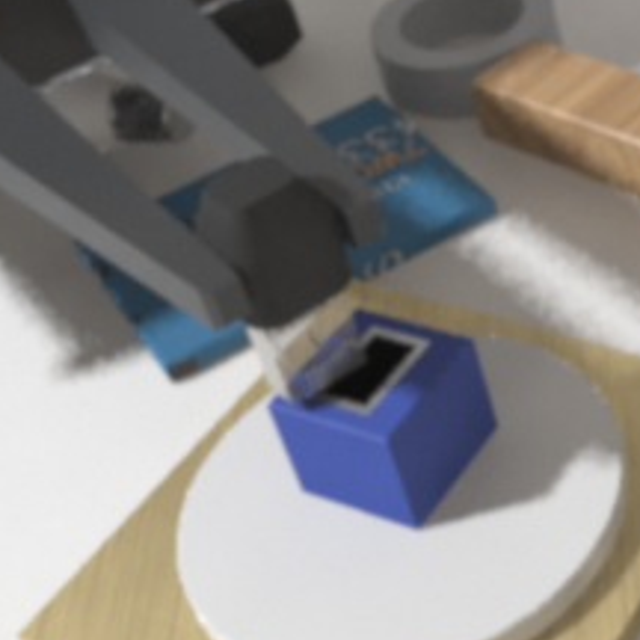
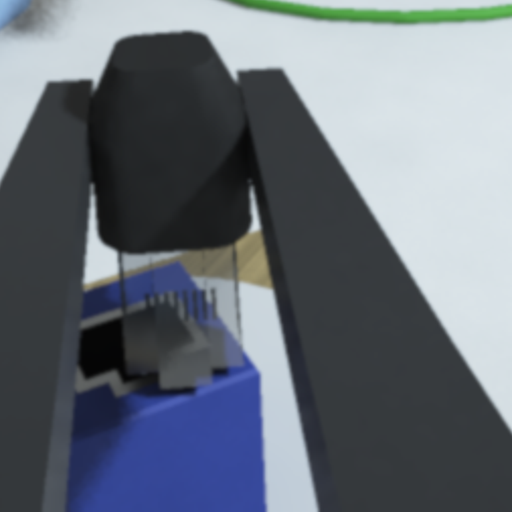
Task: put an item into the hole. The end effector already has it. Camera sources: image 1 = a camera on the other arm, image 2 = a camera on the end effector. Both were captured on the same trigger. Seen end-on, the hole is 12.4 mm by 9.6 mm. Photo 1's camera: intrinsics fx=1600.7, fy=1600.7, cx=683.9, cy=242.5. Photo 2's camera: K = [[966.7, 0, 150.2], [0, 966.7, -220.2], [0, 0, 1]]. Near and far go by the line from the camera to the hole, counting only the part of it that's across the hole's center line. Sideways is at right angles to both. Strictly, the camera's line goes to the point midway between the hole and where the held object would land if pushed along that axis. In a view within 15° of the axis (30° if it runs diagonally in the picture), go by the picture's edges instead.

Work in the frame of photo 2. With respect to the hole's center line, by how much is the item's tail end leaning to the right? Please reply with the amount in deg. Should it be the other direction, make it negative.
-1
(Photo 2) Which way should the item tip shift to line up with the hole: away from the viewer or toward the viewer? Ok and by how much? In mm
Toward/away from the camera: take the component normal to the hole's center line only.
Away, 4 mm
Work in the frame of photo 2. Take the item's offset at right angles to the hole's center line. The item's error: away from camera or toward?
Toward the camera.
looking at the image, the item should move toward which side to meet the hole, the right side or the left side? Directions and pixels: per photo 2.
the left side
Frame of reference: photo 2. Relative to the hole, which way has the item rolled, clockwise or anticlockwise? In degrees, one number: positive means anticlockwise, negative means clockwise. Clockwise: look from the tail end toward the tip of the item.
-22
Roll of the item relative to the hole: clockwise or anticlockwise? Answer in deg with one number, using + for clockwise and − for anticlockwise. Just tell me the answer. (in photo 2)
22
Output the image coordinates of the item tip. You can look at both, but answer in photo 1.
(318, 373)
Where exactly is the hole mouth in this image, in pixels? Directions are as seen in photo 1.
(370, 369)
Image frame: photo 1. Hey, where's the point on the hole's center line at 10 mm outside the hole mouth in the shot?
(351, 314)
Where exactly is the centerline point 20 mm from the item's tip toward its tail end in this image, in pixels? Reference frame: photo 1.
(276, 258)
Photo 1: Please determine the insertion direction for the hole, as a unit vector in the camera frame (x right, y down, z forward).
[0.13, 0.77, 0.63]
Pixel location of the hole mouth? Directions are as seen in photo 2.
(129, 338)
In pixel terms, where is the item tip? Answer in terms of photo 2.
(184, 348)
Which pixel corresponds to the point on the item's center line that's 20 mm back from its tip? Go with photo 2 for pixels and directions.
(170, 166)
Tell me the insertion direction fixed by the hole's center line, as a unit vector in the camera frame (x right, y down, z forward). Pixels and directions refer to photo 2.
[0.06, 0.99, 0.13]
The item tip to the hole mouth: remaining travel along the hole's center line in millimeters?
1 mm
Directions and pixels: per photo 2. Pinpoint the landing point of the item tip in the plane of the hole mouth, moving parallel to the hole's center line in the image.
(184, 359)
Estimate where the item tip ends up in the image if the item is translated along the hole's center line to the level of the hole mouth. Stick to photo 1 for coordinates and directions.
(320, 380)
